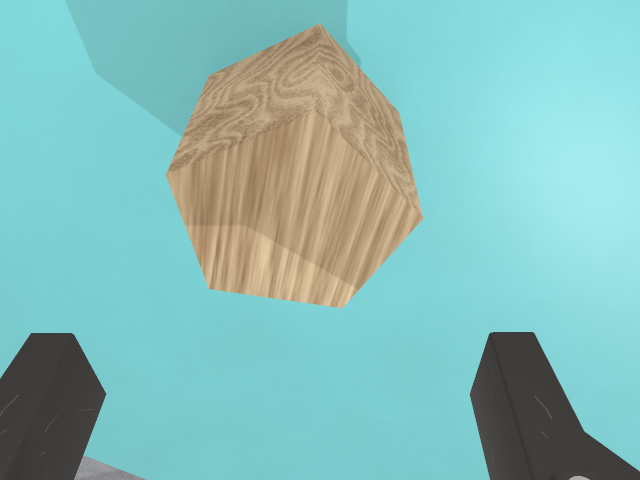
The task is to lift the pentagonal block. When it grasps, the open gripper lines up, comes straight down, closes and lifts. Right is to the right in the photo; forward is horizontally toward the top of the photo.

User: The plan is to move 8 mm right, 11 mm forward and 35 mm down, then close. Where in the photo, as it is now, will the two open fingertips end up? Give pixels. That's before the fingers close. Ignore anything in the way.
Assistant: (161, 219) and (490, 217)

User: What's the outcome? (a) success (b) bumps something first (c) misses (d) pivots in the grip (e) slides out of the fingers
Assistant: a
